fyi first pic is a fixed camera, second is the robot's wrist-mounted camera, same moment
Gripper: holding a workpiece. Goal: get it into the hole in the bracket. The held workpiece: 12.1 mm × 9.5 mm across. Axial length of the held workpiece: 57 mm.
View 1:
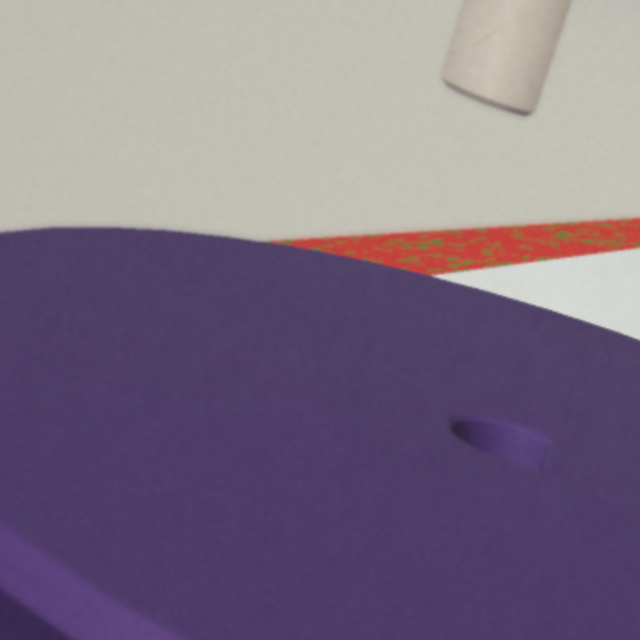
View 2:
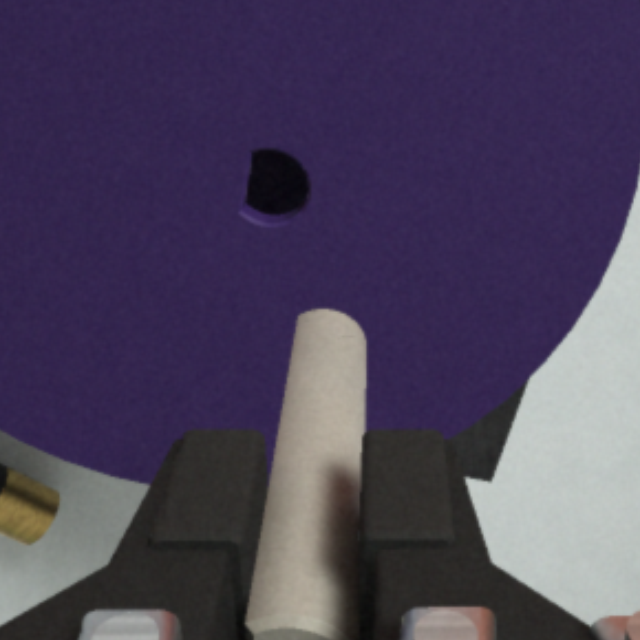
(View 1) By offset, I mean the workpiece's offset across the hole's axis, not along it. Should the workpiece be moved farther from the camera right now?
No
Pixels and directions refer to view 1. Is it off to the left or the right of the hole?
left
